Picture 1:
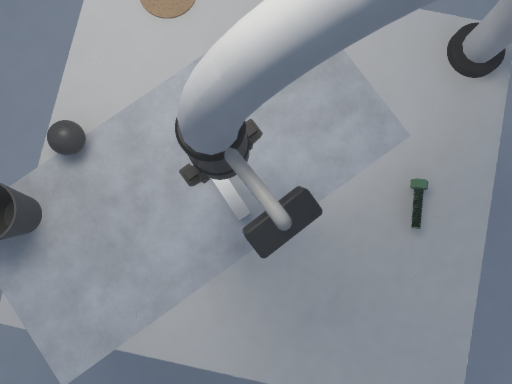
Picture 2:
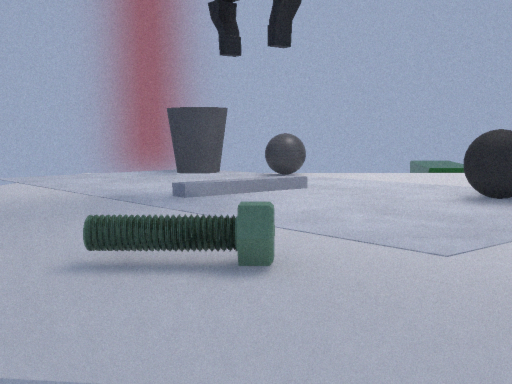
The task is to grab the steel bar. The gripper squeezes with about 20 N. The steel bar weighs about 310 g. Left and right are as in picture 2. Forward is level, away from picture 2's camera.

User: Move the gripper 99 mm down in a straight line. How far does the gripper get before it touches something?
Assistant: All the way
